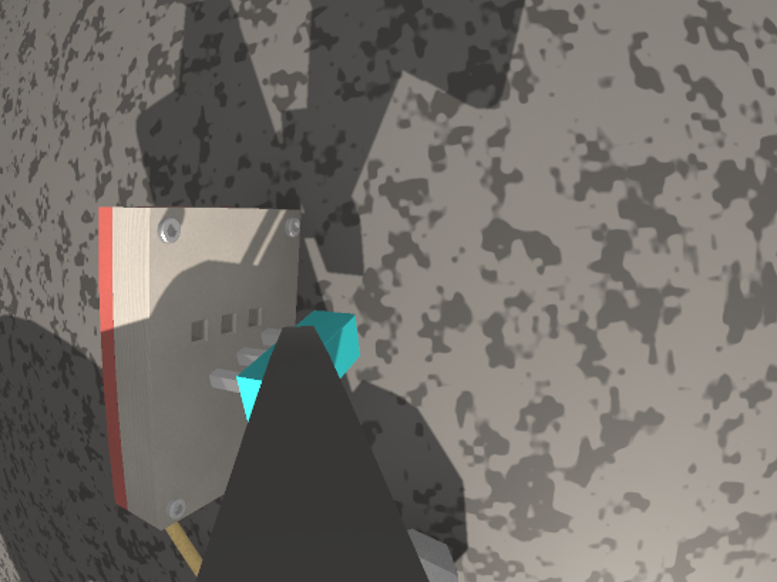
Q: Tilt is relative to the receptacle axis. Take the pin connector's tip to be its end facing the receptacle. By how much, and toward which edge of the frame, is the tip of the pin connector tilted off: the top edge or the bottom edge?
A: 5° toward the bottom edge
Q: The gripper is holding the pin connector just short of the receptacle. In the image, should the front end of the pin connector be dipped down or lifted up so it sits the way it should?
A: up
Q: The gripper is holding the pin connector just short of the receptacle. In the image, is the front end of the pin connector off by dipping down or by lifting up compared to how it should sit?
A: down
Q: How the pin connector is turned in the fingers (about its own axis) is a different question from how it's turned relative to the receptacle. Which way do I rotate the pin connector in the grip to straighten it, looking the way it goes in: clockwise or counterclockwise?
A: clockwise
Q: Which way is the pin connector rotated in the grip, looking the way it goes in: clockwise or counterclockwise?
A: counterclockwise
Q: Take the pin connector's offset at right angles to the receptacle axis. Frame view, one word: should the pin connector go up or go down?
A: up
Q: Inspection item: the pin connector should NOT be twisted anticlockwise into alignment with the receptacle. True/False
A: True
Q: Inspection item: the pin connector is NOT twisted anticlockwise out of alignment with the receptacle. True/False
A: False
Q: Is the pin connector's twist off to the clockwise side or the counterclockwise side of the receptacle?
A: counterclockwise
